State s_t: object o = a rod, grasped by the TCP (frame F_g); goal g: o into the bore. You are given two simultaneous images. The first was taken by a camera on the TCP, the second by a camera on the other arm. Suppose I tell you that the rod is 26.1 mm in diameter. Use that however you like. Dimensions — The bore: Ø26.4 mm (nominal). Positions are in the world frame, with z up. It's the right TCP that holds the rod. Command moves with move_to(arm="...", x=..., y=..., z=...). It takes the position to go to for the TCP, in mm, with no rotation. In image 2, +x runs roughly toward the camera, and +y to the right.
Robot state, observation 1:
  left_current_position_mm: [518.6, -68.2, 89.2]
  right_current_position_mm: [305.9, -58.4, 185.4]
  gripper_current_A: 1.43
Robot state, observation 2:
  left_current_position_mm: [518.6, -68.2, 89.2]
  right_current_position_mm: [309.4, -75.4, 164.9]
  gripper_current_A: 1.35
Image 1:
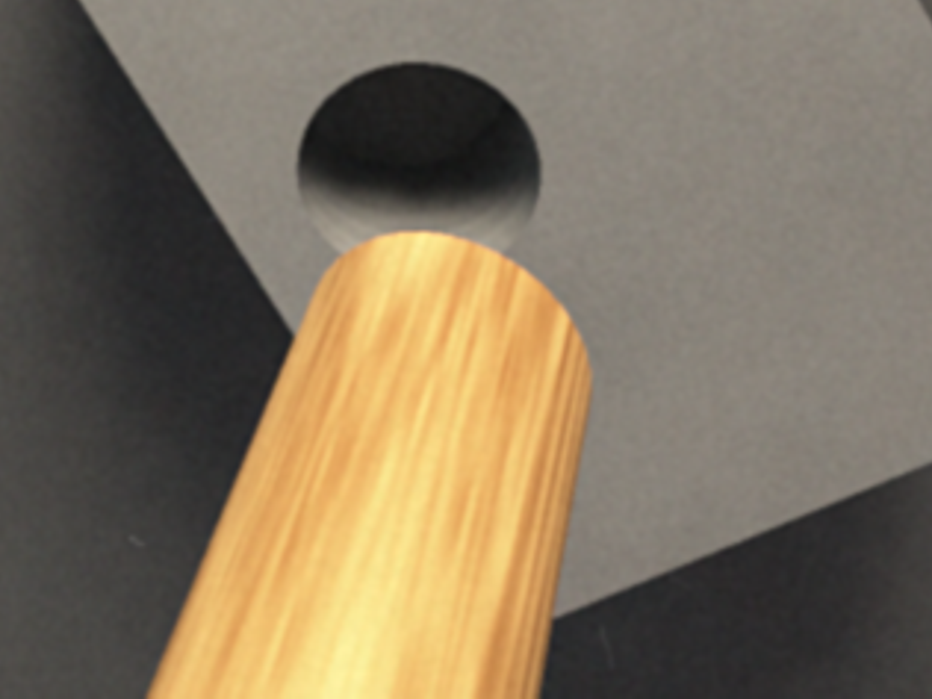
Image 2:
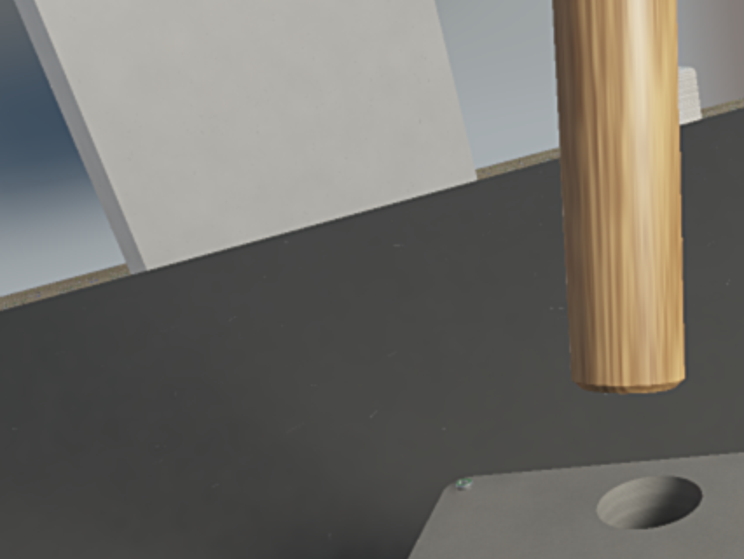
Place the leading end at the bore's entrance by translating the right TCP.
move_to(arm="right", x=309.3, y=-75.5, z=133.9)
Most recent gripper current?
1.35 A
